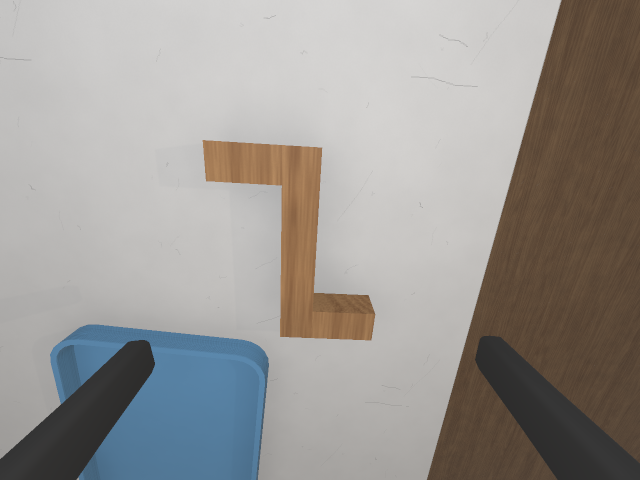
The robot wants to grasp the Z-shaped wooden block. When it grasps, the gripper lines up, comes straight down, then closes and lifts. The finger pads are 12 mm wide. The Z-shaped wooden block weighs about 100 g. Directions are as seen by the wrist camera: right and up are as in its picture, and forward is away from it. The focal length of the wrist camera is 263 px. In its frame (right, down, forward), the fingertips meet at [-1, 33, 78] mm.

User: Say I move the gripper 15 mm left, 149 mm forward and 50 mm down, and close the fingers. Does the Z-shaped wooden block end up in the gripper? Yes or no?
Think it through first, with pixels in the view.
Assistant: Open fingertips: [244, 337] and [356, 335]
Their height above the table: 14 mm
Way in: clear.
Between the pads: nothing. They close 1 mm to the side of it.
Answer: No

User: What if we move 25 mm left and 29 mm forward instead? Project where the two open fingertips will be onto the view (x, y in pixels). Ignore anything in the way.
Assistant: [136, 322] and [372, 319]

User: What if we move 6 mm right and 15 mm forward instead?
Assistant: [196, 335] and [469, 332]

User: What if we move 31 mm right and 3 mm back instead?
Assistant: [256, 358] and [593, 354]

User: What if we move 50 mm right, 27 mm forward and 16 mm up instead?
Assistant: [321, 284] and [560, 282]

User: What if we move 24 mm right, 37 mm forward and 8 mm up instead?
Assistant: [262, 298] and [482, 296]

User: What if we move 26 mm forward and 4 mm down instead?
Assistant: [194, 335] and [438, 332]

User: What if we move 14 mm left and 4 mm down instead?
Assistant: [103, 365] and [429, 361]
